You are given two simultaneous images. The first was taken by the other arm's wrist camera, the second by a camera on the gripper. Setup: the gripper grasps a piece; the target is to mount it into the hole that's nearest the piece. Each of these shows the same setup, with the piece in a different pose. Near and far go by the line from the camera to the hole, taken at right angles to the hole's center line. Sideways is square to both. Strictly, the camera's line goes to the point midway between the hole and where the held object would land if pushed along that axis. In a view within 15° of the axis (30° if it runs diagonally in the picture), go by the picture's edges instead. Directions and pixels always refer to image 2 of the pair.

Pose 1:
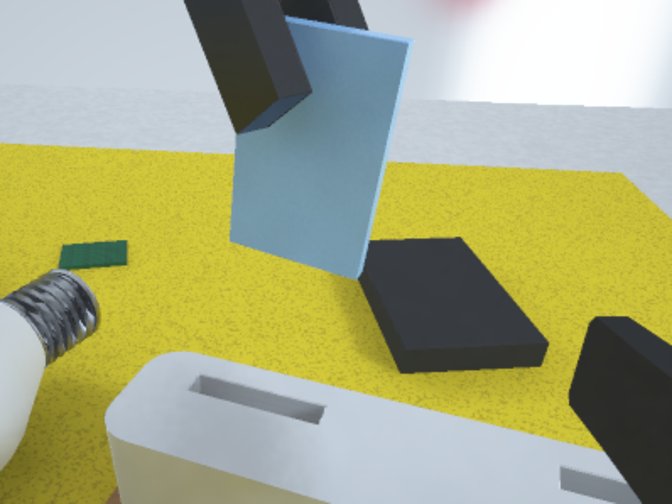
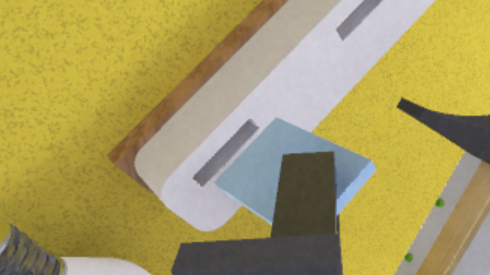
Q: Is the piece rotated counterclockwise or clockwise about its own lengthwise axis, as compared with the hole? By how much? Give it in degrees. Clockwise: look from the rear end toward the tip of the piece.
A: Clockwise, 3.5°
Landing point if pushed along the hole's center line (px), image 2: (208, 122)
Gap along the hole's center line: 31.1 mm

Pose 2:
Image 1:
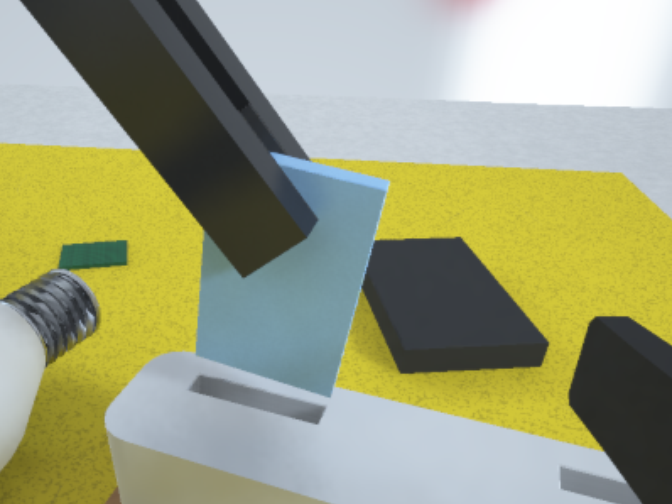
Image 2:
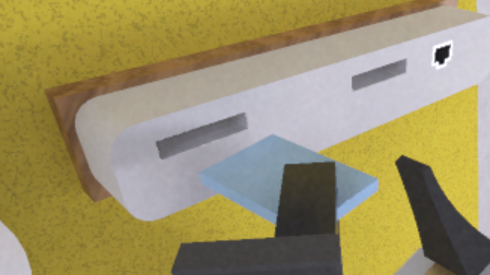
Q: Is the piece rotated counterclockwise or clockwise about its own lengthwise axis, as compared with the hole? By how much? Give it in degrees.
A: Counterclockwise, 2.7°
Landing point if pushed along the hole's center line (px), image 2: (218, 144)
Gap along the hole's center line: 13.0 mm

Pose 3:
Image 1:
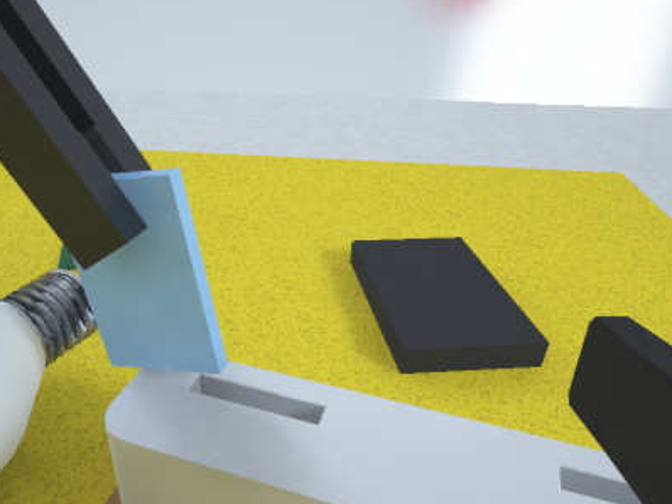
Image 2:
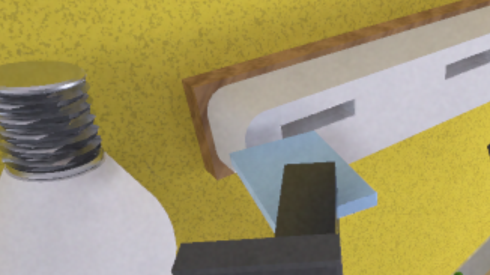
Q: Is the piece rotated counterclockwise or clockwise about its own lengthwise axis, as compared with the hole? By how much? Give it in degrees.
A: 0.0°
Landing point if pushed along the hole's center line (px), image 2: (267, 142)
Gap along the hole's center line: 4.1 mm

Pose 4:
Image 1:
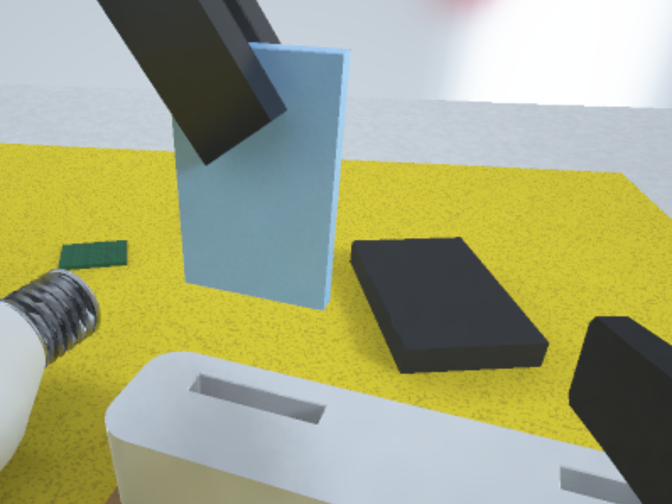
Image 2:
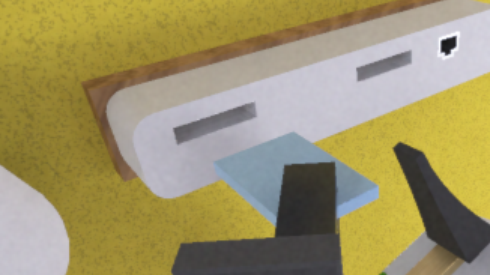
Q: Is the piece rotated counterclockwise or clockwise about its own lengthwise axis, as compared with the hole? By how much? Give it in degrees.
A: 0.0°
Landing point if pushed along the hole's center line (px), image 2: (217, 122)
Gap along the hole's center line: 29.4 mm

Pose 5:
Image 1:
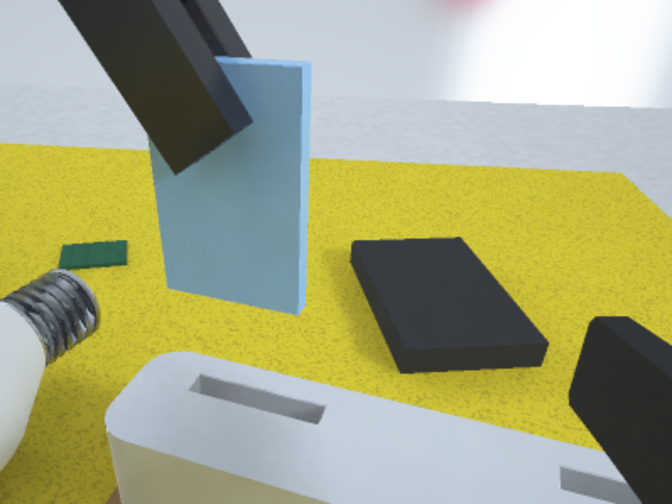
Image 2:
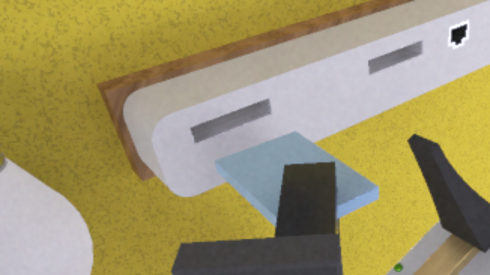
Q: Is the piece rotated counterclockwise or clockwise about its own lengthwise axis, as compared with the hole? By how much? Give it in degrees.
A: Clockwise, 2.2°
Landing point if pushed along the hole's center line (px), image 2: (221, 124)
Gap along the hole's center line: 26.8 mm
